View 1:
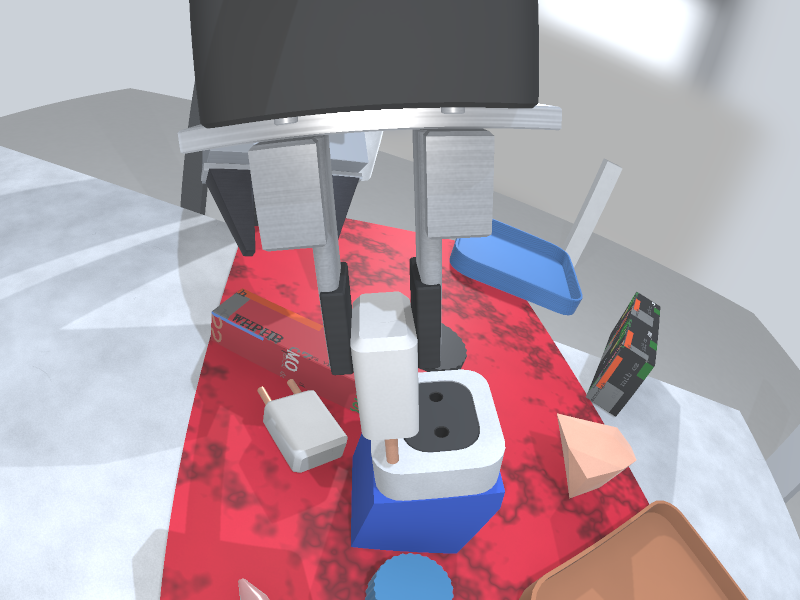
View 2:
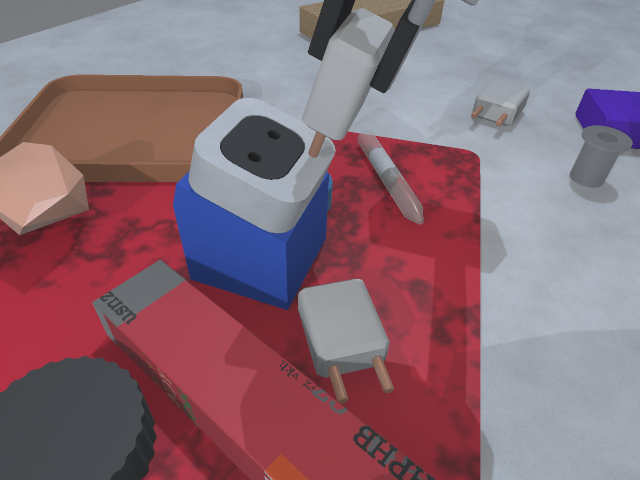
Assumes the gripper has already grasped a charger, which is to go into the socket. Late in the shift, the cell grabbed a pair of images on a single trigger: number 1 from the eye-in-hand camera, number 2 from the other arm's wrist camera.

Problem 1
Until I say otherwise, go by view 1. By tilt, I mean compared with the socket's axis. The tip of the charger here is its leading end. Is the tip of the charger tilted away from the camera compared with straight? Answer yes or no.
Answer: no
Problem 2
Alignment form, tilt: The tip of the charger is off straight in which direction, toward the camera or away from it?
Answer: The tip is off straight by 5° toward the camera.
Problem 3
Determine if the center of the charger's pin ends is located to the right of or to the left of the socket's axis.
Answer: left
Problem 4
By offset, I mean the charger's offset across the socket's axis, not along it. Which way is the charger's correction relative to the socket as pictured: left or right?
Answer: Right
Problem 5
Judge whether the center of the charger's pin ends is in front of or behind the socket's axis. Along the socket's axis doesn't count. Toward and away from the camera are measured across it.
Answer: in front
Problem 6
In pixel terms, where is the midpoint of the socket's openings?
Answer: (438, 413)
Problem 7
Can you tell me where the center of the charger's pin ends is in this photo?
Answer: (391, 441)
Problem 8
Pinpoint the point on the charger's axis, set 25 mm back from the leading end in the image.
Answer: (387, 390)
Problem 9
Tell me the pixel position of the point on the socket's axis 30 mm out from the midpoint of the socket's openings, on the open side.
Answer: (440, 357)
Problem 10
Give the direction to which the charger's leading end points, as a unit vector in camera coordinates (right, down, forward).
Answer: [0.04, 0.88, 0.48]
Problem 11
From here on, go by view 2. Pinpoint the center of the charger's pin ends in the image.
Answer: (320, 141)
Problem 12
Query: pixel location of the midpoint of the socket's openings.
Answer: (264, 145)
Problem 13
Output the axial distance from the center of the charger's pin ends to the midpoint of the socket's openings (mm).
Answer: 4.0 mm
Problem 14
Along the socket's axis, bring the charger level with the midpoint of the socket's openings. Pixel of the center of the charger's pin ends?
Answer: (317, 148)
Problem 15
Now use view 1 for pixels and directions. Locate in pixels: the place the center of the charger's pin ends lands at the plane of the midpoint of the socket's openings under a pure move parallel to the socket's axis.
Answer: (391, 447)
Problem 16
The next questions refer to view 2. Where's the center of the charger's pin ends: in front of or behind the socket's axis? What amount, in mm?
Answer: behind, 11.6 mm
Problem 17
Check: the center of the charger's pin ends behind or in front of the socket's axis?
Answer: behind
